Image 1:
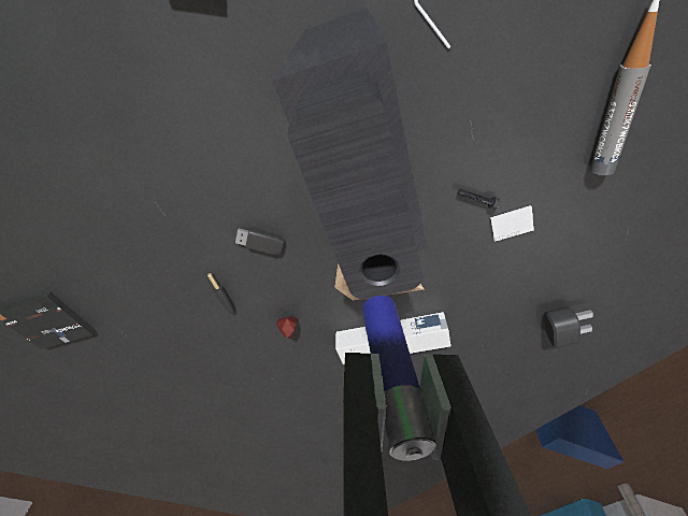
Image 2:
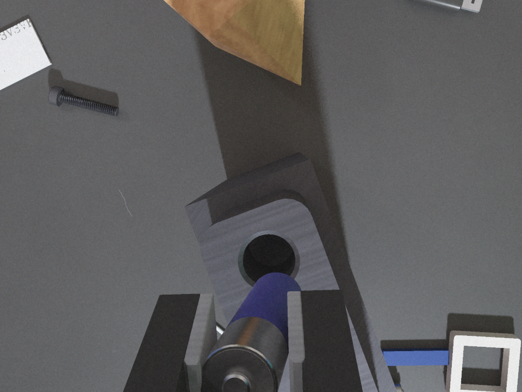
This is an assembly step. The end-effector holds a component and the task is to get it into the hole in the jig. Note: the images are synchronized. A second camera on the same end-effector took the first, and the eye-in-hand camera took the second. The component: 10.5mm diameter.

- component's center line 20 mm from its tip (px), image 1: [391, 360]
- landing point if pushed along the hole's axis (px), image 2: [278, 274]
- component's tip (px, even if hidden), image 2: [277, 297]
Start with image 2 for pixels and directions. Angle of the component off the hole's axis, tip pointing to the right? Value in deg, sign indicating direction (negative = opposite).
6.0
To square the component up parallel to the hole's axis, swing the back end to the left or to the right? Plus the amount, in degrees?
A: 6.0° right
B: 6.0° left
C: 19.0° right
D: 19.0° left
A
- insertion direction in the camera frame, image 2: [0.04, -0.09, 1.00]
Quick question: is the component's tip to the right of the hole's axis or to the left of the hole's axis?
right
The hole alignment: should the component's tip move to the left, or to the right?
left
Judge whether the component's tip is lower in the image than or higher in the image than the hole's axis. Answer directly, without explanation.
lower
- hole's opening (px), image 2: [268, 261]
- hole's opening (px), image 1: [379, 270]
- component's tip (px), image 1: [378, 306]
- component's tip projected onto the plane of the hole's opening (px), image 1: [374, 263]
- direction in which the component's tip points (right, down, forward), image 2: [0.14, -0.09, 0.99]
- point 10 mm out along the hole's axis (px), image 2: [267, 270]
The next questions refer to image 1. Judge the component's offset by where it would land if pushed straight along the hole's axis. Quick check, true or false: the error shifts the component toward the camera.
True
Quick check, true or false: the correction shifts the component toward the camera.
False
